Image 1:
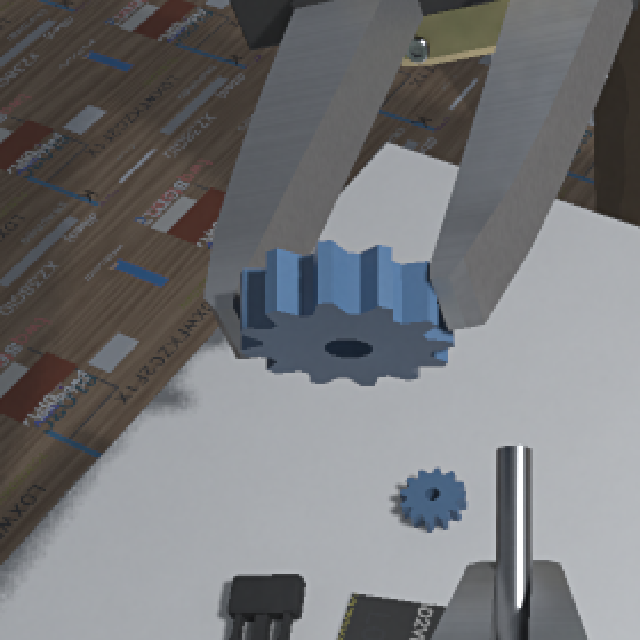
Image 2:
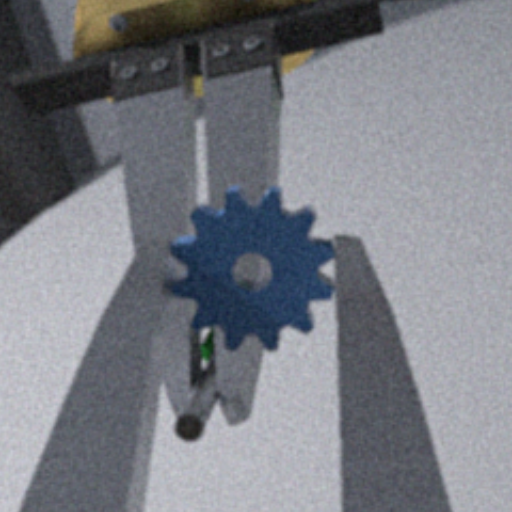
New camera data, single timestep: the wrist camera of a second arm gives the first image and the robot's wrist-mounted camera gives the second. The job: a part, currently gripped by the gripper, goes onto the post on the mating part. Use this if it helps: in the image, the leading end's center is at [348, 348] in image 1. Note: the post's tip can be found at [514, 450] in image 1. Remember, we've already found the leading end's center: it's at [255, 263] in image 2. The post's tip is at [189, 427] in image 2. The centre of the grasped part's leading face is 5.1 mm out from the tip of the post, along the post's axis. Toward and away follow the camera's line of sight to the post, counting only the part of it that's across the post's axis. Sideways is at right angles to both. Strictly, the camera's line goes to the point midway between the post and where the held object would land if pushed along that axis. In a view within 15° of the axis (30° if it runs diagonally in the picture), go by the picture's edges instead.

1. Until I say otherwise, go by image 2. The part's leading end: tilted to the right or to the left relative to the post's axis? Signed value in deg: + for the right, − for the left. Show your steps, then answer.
Leading end at [255, 263]
10 mm back along its center line: [251, 275]
If it were straight, that would be at [248, 276]
The difference has a component of 2.1 px to the right
At about 6.83 px/mm, that's 2.1 / 6.83 = 0.3 mm
Its tail end leans asin(0.3 / 10) = 2° that way, so its leading end points to the left
=> -2
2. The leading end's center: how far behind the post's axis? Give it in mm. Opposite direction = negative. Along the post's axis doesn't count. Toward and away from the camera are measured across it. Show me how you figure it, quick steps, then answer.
Image 2: leading end at [255, 263], post at [189, 427]
Image 1: leading end at [348, 348], post at [514, 450]
Let g be the gap along the axis, d the offset away from image 2's camera, and s the offset to the right in image 2
s ≈ -2.4 mm
In image 2 it looks -27.0 mm out along the axis: 0.37 g + 0.93 d + 0.02 s = -27.0
In image 1 it looks 11.9 mm out along the axis: 0.96 g - 0.21 d - 0.2 s = 11.9
Solving: g = 5.1 mm, d = -31.0 mm
=> -31.0
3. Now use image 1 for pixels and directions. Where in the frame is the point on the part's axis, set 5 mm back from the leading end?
[348, 309]
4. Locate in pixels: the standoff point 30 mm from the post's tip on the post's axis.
[514, 252]
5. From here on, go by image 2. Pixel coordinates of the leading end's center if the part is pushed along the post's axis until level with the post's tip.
[258, 257]
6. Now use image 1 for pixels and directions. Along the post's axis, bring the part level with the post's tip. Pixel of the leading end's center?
[347, 389]
